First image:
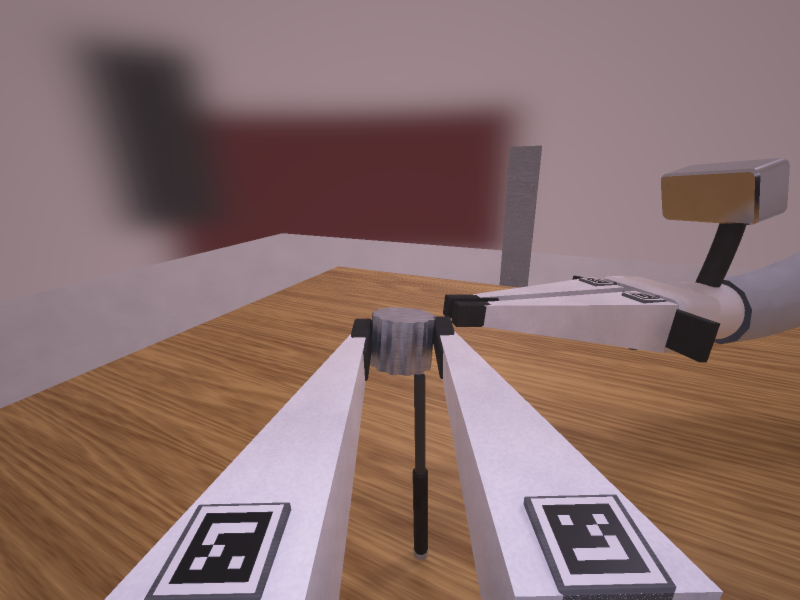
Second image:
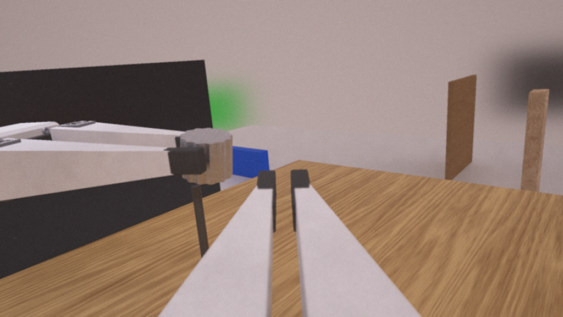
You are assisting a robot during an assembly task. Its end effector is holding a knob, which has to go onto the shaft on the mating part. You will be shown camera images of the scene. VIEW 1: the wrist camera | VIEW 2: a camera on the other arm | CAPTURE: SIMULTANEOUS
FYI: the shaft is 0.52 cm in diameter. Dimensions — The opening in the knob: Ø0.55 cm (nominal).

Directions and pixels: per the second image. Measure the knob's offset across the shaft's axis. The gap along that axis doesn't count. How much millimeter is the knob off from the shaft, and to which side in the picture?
7 mm to the right
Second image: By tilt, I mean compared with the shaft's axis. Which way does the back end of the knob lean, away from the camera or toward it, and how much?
Toward the camera, 8 degrees.
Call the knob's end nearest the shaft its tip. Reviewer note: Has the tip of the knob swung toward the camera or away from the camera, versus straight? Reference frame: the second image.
The tip has swung 8° away from the camera.
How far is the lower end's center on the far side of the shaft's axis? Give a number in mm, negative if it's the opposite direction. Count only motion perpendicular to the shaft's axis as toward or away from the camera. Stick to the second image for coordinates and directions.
6
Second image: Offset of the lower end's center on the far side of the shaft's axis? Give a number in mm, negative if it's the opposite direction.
6
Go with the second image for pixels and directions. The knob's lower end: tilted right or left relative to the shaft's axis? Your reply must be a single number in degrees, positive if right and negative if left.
-5
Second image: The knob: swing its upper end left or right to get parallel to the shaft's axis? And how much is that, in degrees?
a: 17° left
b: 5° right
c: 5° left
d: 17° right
c
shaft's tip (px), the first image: (419, 375)
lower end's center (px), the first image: (400, 363)
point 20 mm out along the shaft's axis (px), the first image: (419, 336)
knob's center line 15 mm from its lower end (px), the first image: (402, 332)
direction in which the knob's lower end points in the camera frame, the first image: [-0.06, 0.97, 0.22]
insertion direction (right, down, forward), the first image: [0.03, 0.93, 0.36]
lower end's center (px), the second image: (207, 174)
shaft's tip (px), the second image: (195, 186)
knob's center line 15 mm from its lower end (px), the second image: (207, 149)
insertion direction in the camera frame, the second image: [0.08, 0.97, 0.25]
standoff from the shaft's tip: 4 mm
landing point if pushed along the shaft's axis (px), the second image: (208, 181)
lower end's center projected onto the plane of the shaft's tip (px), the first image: (400, 371)
